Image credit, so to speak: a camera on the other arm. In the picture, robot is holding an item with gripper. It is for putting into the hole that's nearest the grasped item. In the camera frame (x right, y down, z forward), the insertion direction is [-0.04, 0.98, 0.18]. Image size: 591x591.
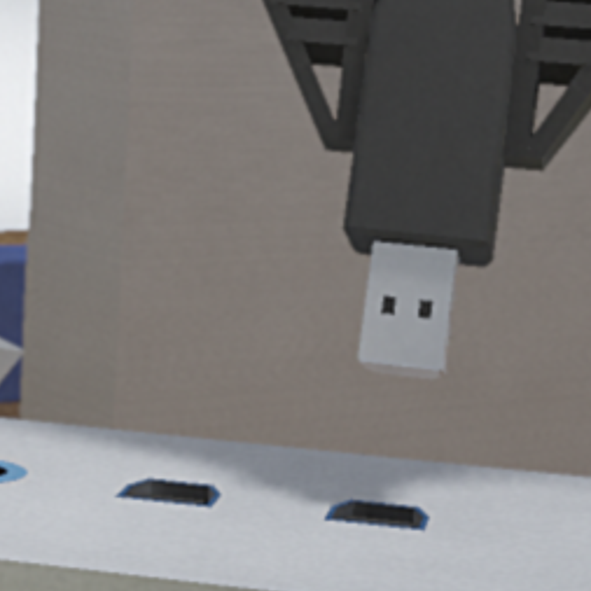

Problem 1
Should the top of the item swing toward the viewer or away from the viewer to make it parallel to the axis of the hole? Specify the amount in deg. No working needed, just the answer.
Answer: toward, 18.9°
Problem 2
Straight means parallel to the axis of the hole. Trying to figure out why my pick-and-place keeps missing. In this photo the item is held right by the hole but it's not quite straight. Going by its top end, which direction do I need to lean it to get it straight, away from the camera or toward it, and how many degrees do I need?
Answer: Toward the camera, 18.9°
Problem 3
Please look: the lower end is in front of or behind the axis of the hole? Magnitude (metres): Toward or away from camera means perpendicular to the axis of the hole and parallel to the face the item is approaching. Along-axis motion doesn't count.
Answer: behind, 0.0028 m
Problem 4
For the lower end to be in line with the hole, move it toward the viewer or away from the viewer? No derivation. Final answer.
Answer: toward
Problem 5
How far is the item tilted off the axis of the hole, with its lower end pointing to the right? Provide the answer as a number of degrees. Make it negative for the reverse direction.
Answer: -3.2
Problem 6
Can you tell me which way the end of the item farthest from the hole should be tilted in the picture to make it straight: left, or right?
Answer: Left
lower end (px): (402, 371)
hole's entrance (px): (379, 514)
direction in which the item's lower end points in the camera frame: [-0.15, 0.98, -0.13]
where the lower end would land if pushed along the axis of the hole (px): (392, 508)
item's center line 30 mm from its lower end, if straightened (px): (424, 61)
